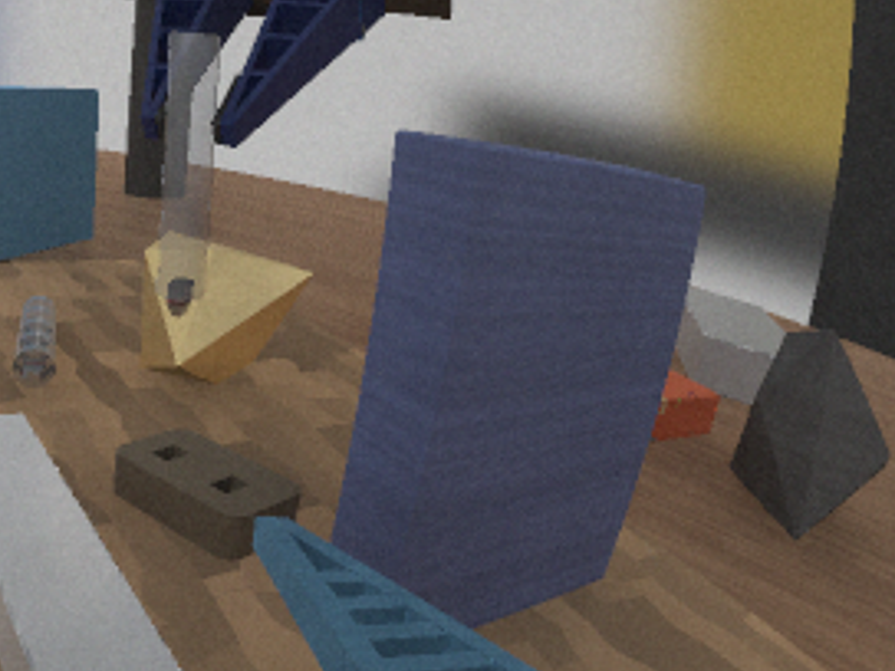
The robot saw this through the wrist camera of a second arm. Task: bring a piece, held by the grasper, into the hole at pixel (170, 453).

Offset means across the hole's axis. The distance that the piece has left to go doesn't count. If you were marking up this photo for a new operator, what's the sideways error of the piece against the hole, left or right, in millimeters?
Left, 1 mm

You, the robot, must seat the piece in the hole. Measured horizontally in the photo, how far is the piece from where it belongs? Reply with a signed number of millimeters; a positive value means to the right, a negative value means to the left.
-1 mm

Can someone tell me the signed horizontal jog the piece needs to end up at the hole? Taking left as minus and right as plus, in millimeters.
+1 mm

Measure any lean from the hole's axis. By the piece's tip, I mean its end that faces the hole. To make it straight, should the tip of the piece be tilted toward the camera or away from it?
The tip should be tilted 3° toward the camera.

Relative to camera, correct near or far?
Near

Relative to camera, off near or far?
Far
